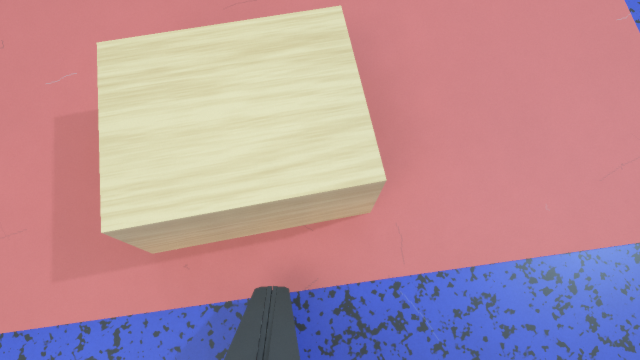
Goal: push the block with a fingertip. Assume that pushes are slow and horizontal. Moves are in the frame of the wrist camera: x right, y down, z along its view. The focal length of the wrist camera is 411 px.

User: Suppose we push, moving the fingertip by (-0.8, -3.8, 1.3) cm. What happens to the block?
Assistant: It slides along with almost no turn.

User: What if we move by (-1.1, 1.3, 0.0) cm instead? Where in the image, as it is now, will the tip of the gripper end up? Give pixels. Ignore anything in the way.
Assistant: (233, 341)

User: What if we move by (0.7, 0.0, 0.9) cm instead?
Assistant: (300, 283)

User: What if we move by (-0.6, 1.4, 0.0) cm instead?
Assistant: (249, 343)
